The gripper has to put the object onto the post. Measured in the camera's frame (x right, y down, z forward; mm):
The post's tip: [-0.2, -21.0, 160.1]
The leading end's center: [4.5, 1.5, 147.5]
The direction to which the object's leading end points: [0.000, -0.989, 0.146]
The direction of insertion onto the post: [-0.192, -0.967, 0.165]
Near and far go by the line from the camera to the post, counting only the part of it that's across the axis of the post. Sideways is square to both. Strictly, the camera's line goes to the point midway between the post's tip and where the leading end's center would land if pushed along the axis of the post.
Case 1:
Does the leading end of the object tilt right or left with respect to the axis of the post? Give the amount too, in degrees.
11 degrees right
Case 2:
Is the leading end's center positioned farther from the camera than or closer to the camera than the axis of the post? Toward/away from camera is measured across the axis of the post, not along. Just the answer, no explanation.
Closer
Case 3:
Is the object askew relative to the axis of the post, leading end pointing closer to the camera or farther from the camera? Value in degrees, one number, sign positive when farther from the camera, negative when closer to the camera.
-1
